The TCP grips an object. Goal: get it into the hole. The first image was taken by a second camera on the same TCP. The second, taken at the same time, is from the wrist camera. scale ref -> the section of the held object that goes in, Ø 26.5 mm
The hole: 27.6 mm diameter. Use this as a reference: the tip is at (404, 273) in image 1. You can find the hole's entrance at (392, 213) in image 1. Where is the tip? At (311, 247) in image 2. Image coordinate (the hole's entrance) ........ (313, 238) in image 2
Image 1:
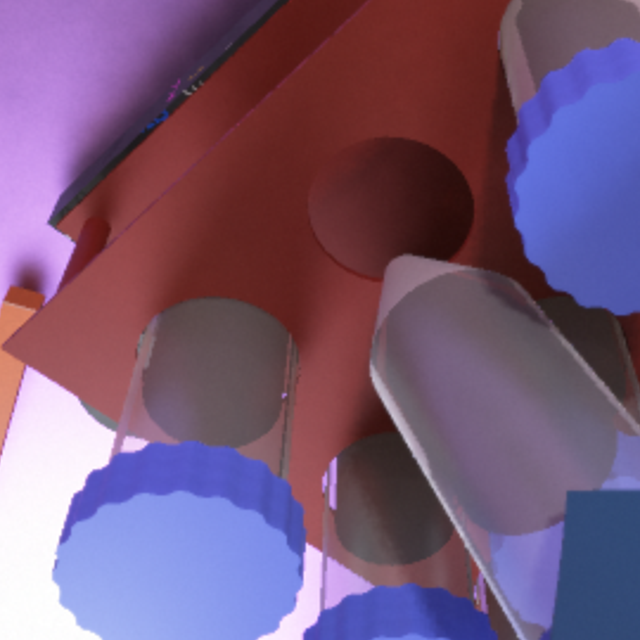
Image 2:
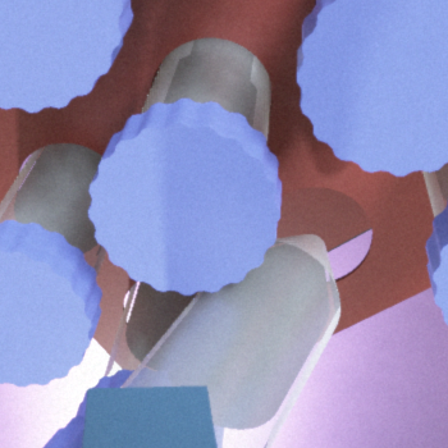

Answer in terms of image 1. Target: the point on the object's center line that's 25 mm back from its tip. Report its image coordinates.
(460, 352)
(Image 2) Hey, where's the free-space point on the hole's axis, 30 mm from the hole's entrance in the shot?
(314, 308)
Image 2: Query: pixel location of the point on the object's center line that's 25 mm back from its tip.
(275, 301)
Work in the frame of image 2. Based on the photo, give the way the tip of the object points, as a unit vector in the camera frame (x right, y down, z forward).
[0.45, -0.50, 0.74]
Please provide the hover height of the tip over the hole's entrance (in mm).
12.2
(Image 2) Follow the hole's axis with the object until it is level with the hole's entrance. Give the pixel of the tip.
(311, 221)
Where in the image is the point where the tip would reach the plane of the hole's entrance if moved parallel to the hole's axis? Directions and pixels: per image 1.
(402, 236)
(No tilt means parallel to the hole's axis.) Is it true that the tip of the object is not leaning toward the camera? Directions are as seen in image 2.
Yes
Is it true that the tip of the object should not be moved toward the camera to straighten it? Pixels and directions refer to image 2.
No
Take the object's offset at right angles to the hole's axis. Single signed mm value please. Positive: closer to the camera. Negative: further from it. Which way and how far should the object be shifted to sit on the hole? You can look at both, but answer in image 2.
-4.8
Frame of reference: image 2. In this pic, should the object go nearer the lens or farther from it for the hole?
Farther
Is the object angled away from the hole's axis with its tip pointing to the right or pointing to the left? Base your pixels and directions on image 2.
right
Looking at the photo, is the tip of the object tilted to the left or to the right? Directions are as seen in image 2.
To the right.
